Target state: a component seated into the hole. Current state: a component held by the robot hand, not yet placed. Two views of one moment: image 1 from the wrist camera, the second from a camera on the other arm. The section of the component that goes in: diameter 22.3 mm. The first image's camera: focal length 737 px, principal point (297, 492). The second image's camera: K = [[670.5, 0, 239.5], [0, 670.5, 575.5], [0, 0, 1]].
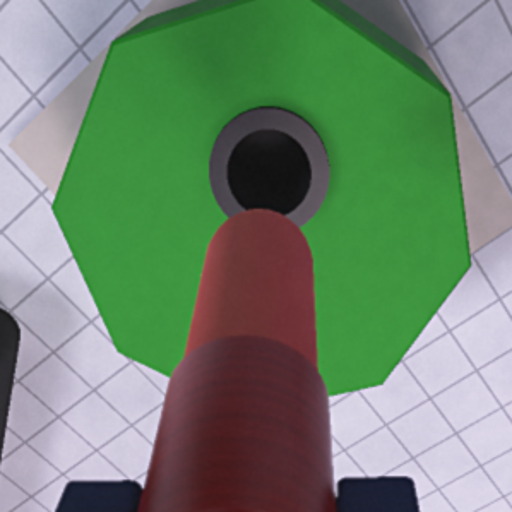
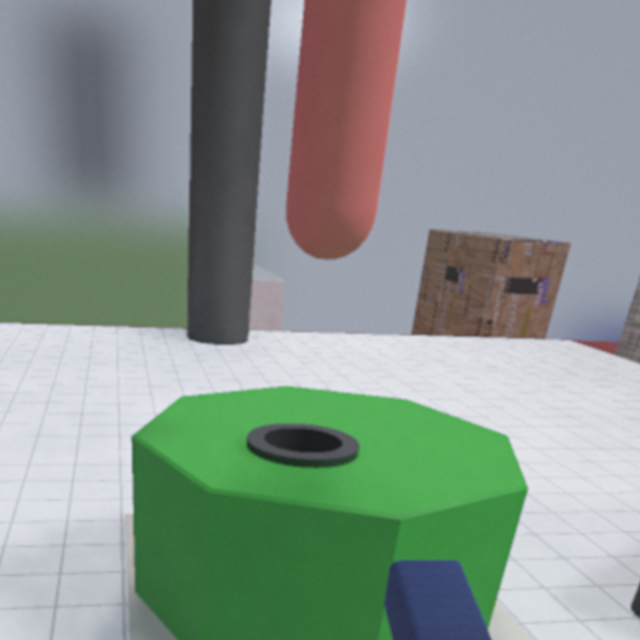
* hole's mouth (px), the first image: (269, 175)
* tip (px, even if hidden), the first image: (261, 245)
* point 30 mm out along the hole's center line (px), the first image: (264, 211)
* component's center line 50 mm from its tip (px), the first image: (251, 367)
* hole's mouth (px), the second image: (303, 439)
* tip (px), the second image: (325, 259)
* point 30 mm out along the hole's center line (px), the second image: (314, 328)
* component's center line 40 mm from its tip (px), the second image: (347, 63)
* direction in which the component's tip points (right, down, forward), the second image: [-0.07, 0.89, 0.45]
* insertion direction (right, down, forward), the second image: [-0.06, 0.87, 0.49]
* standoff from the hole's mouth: 46.3 mm
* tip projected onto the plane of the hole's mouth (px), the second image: (305, 437)
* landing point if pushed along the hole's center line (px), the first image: (269, 183)
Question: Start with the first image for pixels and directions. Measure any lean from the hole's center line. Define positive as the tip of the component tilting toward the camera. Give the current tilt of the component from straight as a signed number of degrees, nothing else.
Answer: 3
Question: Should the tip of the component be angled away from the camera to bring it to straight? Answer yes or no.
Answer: yes
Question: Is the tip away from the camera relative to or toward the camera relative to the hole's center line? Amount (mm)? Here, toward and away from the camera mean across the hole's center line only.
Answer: away, 2.0 mm
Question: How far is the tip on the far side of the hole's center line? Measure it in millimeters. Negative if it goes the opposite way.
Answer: 2.0
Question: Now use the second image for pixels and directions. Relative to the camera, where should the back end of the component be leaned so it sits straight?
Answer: Toward the camera
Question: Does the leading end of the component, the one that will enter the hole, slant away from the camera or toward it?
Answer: toward
